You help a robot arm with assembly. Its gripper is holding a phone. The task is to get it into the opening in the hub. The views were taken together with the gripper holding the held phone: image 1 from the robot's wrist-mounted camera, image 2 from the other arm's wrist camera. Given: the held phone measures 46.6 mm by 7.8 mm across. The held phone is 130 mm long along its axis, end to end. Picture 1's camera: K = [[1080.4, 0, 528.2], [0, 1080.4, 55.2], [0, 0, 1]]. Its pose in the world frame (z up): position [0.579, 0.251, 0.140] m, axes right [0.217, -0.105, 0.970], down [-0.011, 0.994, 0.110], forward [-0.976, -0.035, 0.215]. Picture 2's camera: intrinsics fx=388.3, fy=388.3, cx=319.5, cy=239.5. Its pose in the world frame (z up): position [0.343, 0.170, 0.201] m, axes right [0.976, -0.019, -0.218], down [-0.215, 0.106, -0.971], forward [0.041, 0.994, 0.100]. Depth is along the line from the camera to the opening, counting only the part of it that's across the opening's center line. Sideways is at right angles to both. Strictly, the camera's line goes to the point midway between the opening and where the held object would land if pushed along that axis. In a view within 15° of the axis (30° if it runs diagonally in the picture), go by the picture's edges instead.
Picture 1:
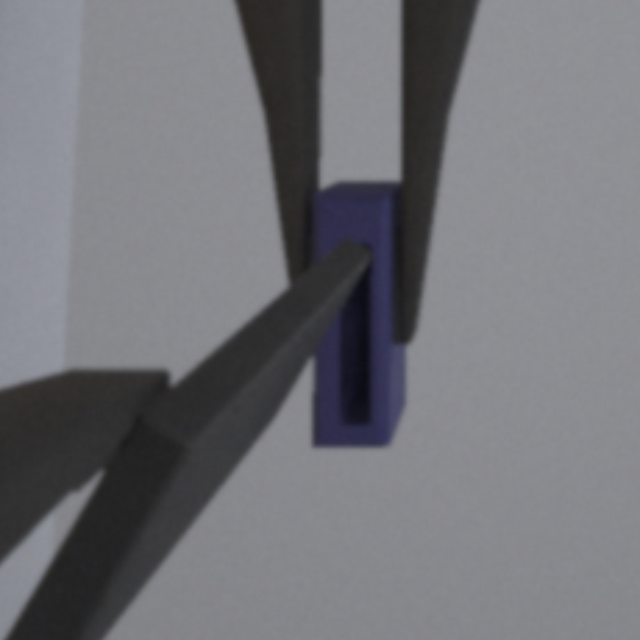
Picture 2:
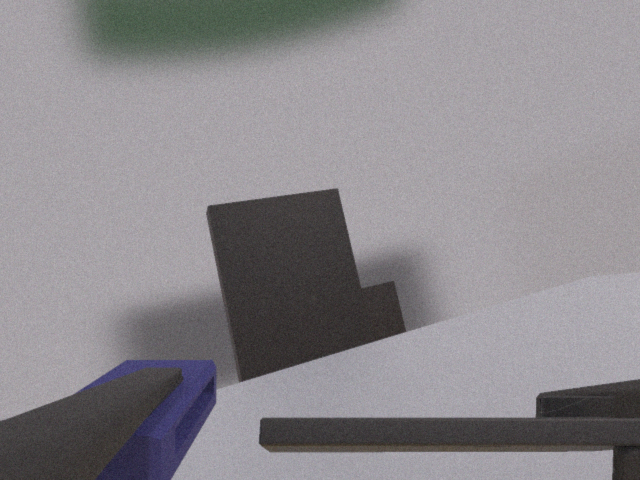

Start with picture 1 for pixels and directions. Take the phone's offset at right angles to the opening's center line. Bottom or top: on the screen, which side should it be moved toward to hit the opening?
bottom
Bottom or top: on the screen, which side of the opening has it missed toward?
top
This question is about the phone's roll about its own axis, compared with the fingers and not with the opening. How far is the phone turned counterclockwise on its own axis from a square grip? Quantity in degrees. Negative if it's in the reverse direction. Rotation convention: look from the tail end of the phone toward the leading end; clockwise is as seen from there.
-31
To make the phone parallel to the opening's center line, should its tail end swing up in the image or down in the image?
up
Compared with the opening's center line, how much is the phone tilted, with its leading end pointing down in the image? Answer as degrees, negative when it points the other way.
-2
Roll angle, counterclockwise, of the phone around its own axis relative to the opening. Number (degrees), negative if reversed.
-31
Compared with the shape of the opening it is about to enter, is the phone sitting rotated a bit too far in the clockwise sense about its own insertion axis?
Yes
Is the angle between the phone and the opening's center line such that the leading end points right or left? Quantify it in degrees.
right, 1°
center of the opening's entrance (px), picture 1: (355,334)
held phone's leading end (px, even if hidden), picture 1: (310,327)
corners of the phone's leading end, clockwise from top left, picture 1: (347,239), (370,253), (273,415), (250,402)
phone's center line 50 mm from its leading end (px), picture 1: (253,391)
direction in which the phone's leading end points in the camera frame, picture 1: [0.02, 0.01, 1.00]
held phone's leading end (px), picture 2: (264,437)
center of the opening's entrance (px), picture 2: (197,408)
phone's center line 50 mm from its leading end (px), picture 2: (407,437)
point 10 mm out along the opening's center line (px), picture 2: (225,408)
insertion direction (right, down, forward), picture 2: [-1.00, 0.00, -0.02]
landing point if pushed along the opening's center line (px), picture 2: (191,437)
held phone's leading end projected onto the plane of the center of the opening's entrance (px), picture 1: (329,306)
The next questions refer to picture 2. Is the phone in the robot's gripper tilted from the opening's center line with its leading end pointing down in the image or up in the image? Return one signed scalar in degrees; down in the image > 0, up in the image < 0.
-1
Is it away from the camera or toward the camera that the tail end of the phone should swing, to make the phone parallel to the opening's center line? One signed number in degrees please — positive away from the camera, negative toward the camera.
-2
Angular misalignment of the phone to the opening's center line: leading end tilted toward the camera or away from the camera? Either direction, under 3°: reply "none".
none
